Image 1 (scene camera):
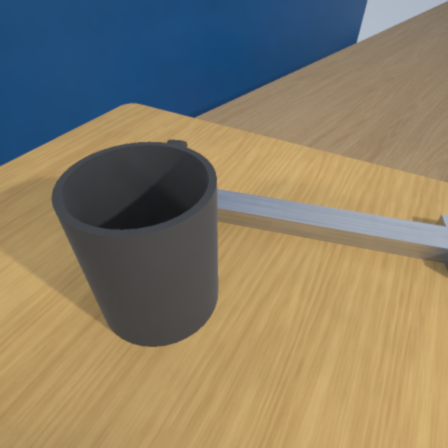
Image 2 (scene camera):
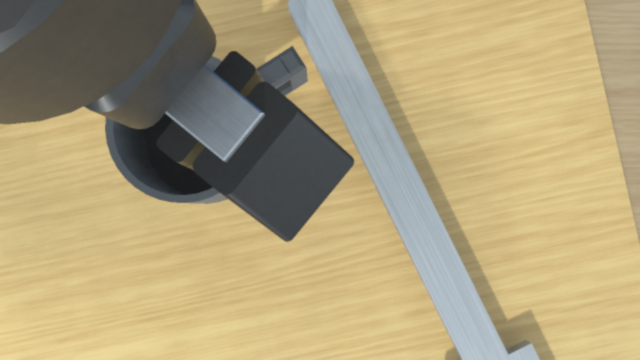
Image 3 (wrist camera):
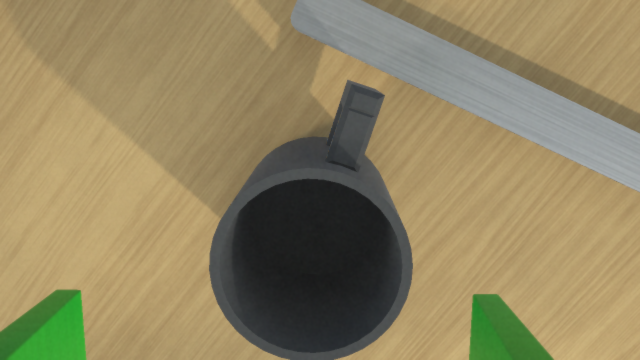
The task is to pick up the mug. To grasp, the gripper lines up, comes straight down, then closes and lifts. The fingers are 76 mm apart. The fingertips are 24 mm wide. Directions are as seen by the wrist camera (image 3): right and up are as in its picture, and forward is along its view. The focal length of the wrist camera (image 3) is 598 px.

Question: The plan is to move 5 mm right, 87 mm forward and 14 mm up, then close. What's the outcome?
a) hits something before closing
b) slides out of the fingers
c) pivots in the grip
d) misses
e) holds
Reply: e

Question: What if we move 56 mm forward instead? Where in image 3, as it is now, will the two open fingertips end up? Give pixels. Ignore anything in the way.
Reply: (160, 293) and (421, 295)
